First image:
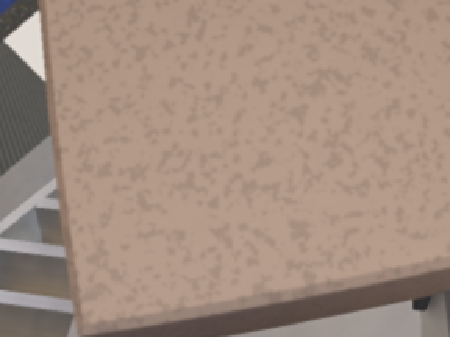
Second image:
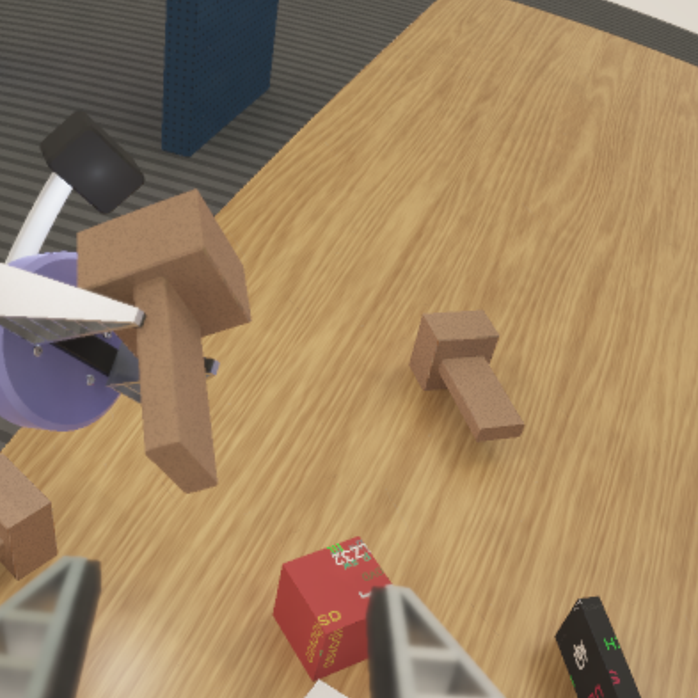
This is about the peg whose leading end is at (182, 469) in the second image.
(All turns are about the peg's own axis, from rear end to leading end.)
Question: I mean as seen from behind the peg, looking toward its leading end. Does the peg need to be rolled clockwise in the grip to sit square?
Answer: yes
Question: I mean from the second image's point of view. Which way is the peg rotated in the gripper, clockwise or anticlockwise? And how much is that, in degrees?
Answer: clockwise, 16°
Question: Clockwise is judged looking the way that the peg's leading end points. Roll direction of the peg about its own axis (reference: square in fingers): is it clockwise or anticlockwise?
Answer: anticlockwise
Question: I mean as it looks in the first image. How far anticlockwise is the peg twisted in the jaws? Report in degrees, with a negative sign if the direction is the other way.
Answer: 16
